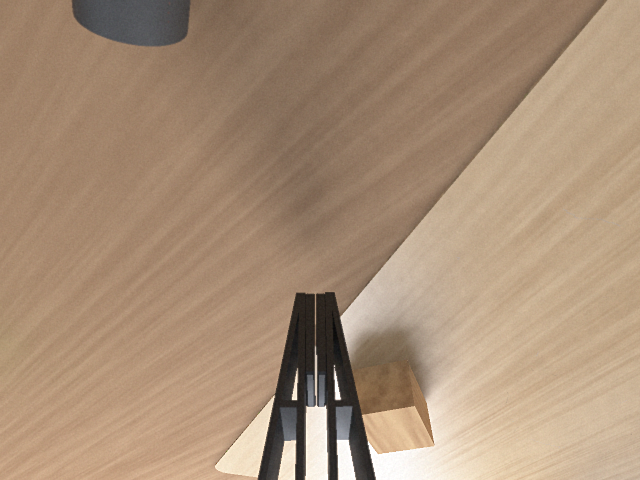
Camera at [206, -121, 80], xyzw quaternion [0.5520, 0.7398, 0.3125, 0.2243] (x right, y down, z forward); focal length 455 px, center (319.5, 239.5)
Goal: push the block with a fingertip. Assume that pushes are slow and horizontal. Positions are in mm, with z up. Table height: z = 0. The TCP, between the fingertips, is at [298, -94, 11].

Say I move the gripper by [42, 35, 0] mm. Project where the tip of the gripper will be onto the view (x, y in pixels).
[379, 400]

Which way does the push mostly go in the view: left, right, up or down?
down

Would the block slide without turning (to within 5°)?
Yes
